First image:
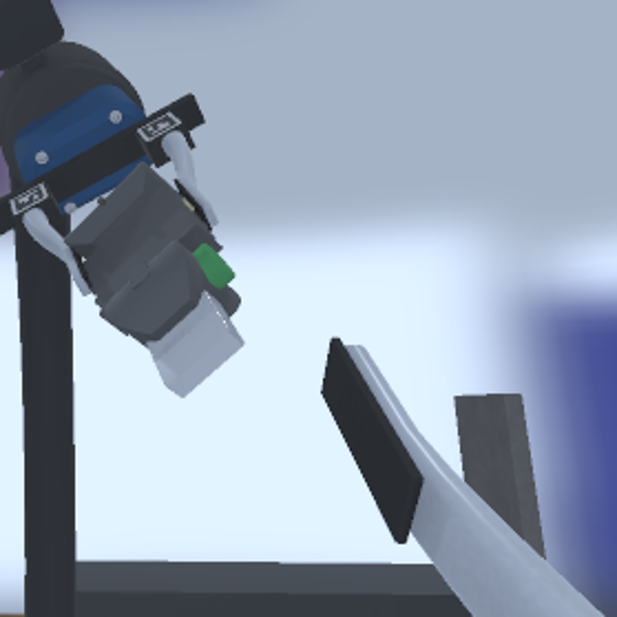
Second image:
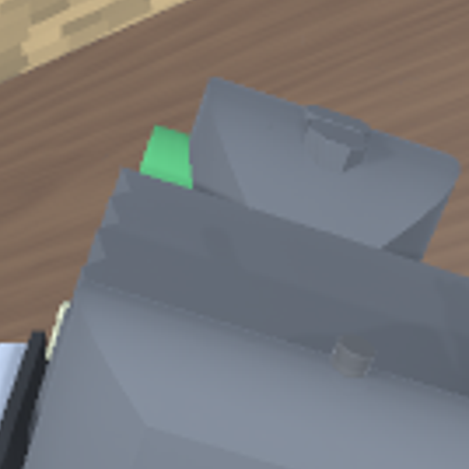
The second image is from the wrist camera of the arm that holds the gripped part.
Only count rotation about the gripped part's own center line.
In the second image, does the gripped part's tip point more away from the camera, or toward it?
Away

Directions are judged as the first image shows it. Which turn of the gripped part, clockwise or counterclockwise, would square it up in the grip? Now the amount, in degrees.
Clockwise, 18.8°
